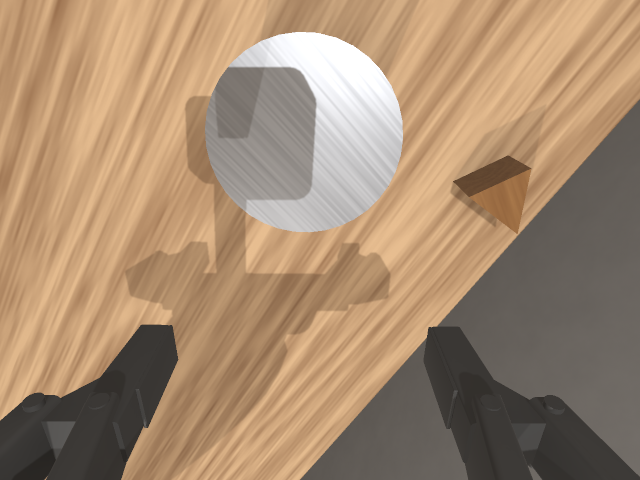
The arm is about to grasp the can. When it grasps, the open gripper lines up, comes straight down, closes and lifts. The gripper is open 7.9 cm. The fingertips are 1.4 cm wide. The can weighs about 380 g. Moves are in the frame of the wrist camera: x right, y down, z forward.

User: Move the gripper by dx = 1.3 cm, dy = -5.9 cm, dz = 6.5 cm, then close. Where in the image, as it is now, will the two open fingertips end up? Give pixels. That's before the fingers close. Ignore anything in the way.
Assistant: [251, 184] and [417, 186]

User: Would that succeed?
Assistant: No.
